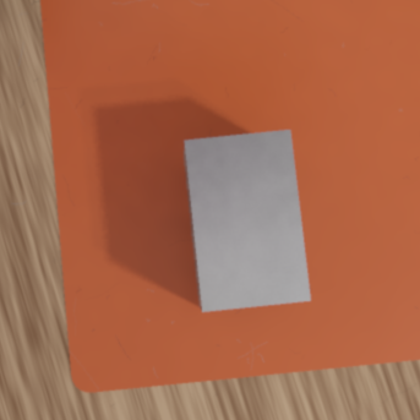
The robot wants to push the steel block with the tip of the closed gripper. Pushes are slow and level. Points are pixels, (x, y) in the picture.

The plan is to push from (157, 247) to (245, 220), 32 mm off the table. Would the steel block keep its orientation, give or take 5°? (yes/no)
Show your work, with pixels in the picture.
In the picture, it goes mostly right.
The center of mass is at (242, 223).
The push's line passes through the center of mass.
Pushing right, through the center of mass, slides it with almost no turn.
Answer: yes
